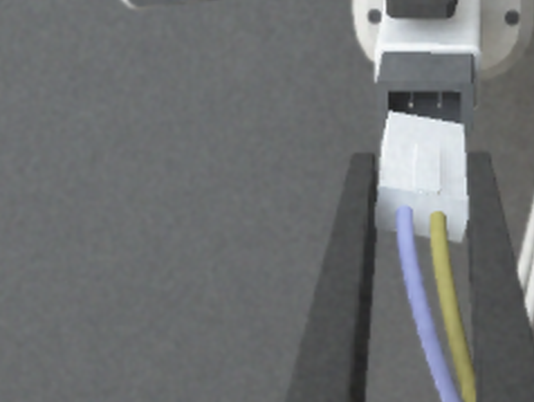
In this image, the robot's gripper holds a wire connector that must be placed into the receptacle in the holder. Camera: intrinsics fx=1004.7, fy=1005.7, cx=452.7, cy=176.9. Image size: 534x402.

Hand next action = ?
Swing the wire connector's tail end 3 deg to the left and 4 deg away from the viewer, pivoting on its leading end. Turn it 13 deg anticlockwise, as seen from its tail end. Then slide it straight in.
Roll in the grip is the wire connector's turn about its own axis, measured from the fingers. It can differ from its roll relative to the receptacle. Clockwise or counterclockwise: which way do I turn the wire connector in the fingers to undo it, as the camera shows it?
counterclockwise
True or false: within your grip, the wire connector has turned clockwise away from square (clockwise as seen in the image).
True
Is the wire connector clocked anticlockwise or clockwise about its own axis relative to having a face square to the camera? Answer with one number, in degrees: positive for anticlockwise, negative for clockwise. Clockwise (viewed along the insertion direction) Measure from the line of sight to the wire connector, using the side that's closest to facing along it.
-11
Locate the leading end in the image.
(422, 135)
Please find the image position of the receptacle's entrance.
(425, 109)
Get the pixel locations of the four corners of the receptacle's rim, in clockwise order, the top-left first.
(387, 90), (461, 91), (461, 127), (389, 126)
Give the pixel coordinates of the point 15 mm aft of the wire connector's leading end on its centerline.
(421, 175)
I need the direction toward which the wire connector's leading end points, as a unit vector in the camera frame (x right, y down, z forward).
[-0.02, -0.53, 0.85]
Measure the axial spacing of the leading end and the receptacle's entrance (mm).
10 mm
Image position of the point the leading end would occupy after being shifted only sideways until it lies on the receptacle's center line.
(422, 135)
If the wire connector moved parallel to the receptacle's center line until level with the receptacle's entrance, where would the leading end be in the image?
(425, 109)
